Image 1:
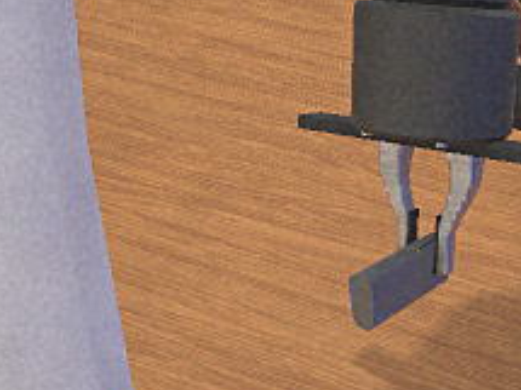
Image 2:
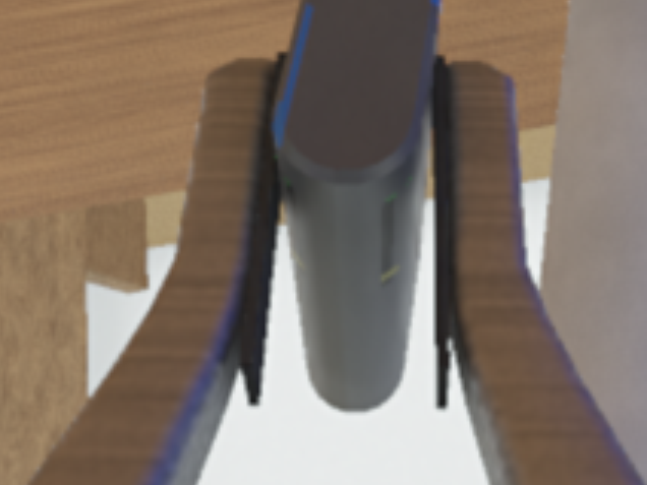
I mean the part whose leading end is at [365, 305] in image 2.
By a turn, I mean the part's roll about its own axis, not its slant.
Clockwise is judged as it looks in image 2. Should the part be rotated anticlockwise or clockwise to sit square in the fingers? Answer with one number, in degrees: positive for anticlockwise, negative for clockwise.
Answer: +8
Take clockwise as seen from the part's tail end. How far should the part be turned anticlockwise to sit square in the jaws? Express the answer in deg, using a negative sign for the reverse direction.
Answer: +8
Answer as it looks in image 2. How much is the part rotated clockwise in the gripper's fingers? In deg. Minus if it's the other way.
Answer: +8
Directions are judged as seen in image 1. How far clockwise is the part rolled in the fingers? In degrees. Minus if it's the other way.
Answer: -8
